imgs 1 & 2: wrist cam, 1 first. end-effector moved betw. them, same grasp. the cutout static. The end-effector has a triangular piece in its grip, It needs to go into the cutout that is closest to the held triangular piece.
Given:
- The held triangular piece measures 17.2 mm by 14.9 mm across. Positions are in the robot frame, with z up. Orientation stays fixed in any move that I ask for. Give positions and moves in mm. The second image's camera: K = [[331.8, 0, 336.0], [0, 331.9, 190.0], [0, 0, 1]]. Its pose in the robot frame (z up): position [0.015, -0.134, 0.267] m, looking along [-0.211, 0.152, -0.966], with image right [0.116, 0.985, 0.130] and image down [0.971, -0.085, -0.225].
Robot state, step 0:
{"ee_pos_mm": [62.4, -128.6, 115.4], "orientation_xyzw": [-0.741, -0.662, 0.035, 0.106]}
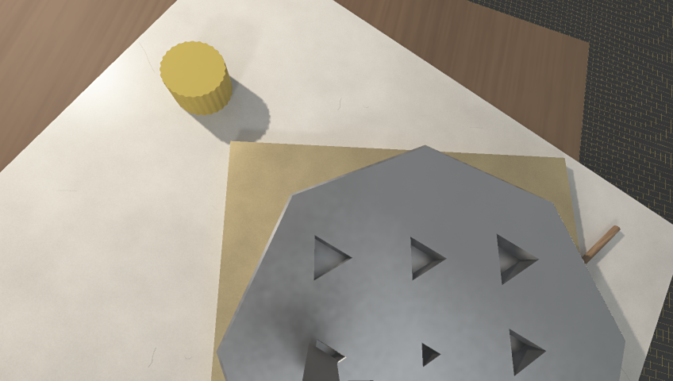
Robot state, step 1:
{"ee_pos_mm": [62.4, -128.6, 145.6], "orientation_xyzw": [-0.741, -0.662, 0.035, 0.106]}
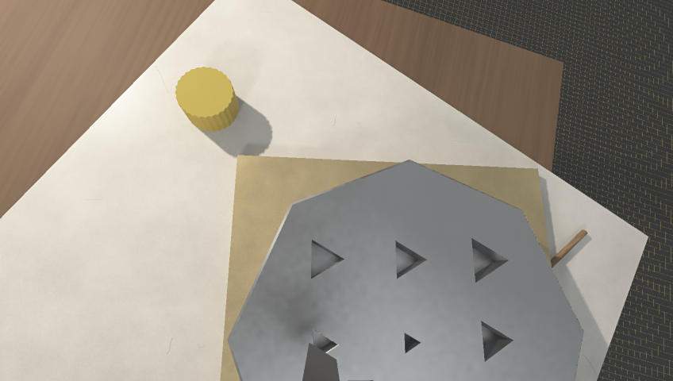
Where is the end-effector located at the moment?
[62.4, -128.6, 145.6]

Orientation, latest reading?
[-0.741, -0.662, 0.035, 0.106]
